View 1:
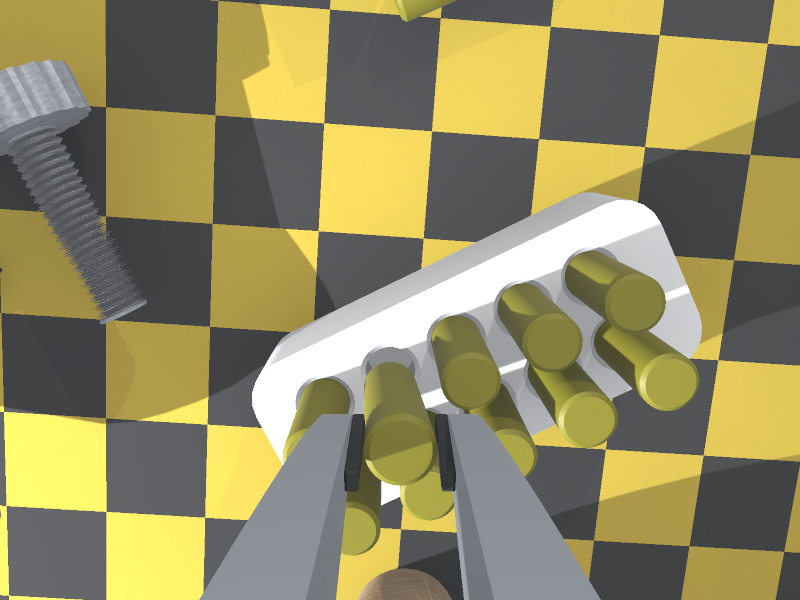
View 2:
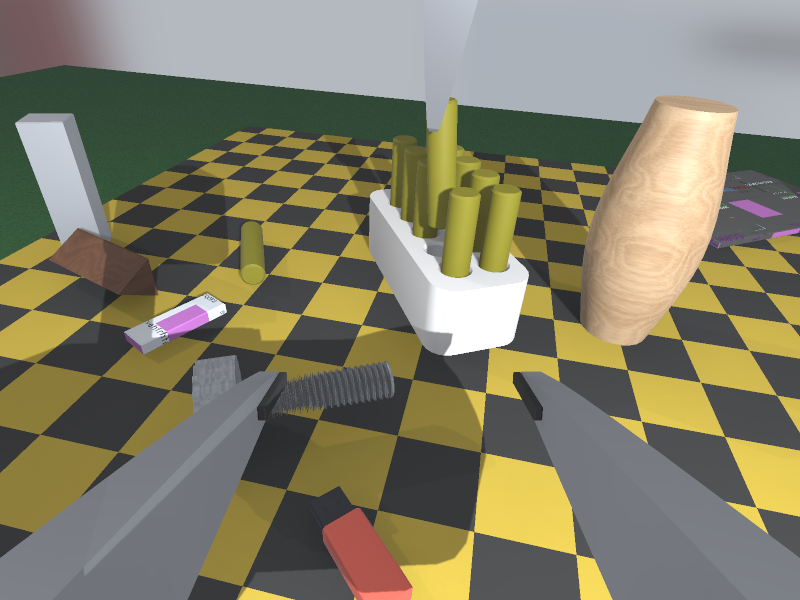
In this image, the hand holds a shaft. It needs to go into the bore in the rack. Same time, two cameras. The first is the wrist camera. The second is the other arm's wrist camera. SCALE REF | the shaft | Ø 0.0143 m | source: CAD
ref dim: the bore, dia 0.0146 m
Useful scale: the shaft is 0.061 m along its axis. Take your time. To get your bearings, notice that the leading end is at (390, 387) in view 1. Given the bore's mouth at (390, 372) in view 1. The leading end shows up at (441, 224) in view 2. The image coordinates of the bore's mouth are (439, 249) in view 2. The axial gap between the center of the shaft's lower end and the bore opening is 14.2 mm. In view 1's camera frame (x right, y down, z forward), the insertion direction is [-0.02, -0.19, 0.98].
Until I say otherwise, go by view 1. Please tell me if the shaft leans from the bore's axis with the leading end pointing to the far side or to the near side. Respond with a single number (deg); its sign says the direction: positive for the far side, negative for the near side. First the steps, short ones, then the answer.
If it were straight, the shaft would be seen about 18° from end-on
It's seen about 12° from end-on
Its rear end leans 18 - 12 = 6° to the near side, so its leading end points to the far side
So: 6
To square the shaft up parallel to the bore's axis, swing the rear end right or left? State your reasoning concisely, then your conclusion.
Leading end at (390, 387)
50 mm back along its center line: (398, 436)
If it were straight, that would be at (390, 460)
The difference has a component of 8.0 px right
At about 4.83 px/mm, that's 8.0 / 4.83 = 1.7 mm
Its rear end leans asin(1.7 / 50) = 2° that way, so its leading end points left
So: Left
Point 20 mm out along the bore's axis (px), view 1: (390, 394)
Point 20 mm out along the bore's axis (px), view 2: (443, 214)
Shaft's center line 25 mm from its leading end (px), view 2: (441, 177)
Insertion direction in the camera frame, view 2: [-0.05, 0.83, 0.56]
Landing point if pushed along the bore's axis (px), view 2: (439, 249)
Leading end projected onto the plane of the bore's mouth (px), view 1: (390, 372)
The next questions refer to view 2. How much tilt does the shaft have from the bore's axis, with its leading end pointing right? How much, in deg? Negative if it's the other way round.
6
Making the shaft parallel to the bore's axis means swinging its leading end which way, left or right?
Left
